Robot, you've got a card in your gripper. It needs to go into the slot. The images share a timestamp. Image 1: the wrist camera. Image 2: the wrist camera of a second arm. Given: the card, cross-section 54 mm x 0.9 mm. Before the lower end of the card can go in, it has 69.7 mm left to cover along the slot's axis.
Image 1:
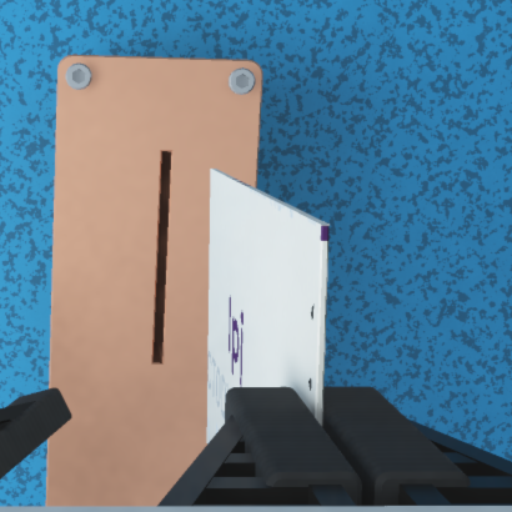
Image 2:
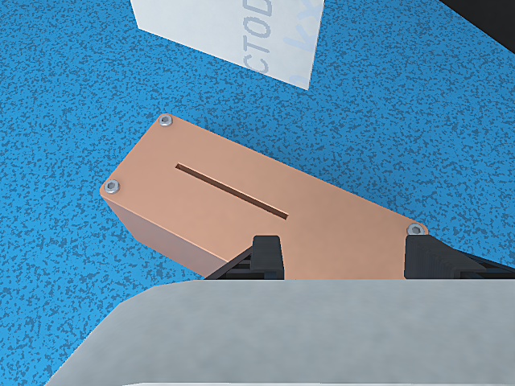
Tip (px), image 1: (210, 308)
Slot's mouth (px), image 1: (162, 258)
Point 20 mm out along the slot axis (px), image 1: (167, 269)
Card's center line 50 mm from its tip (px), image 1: (258, 378)
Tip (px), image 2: (219, 57)
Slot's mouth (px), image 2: (229, 189)
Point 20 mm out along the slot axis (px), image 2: (225, 165)
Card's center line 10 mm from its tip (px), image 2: (217, 26)
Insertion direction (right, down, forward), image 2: [0.02, 0.48, 0.88]
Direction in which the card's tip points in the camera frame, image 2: [-0.02, 0.49, 0.87]
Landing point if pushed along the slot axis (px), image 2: (235, 181)
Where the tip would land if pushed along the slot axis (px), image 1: (181, 260)
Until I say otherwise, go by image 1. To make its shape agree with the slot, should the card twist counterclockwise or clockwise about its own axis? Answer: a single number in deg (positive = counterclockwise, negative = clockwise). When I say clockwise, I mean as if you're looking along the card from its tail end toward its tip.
-2.2
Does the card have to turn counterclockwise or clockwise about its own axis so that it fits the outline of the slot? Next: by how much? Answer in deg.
Clockwise, 2.2°
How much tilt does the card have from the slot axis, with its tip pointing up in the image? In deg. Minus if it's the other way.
+1.5
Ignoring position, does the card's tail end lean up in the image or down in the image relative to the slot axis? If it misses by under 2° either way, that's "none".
none
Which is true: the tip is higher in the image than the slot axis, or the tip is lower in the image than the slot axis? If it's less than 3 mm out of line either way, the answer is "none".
none
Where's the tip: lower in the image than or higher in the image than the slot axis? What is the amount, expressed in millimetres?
0 mm
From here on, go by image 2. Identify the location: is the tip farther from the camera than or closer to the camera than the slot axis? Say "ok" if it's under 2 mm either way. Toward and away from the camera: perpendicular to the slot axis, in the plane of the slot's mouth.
Farther
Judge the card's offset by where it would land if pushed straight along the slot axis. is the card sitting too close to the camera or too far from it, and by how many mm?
too far from the camera, 4 mm
